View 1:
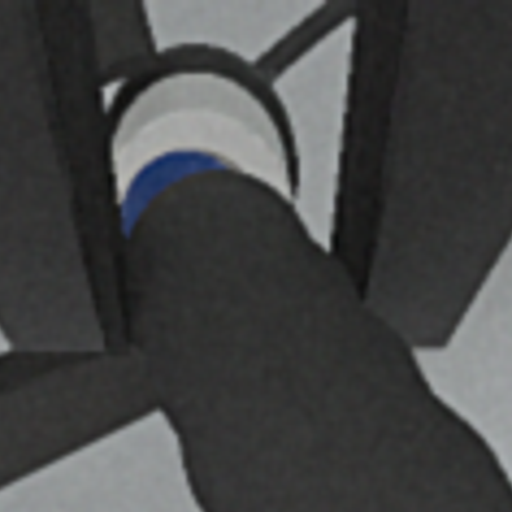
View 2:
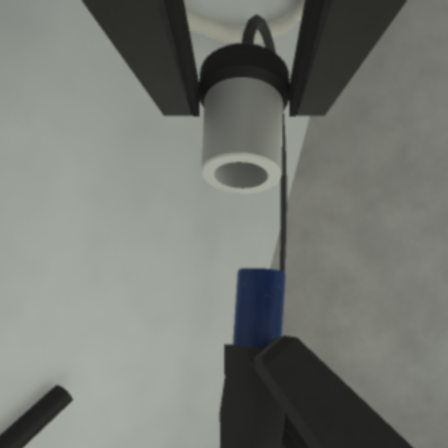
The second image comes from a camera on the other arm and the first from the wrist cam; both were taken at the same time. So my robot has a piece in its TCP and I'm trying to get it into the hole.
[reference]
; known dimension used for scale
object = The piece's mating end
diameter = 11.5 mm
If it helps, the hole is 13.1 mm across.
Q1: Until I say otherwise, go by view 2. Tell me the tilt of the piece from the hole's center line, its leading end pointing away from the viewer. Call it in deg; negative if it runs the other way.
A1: -9
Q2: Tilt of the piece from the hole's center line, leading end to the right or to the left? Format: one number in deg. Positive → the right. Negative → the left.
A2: +2
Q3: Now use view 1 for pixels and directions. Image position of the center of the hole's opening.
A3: (198, 224)
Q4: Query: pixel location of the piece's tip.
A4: (184, 225)
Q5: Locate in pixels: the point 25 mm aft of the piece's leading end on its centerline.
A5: (235, 314)
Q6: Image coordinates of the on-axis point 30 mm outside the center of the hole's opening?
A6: (198, 320)
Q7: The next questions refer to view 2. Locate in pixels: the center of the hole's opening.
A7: (241, 175)
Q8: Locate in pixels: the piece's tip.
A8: (261, 271)
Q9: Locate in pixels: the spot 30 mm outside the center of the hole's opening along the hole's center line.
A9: (236, 297)
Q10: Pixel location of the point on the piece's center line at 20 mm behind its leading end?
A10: (256, 356)
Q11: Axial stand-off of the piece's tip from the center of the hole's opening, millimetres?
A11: 23.4 mm
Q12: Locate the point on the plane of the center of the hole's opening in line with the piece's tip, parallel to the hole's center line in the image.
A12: (264, 177)
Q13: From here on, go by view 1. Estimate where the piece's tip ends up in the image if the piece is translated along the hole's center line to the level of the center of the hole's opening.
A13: (186, 160)
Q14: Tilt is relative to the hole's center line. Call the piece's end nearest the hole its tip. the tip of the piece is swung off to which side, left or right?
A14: left
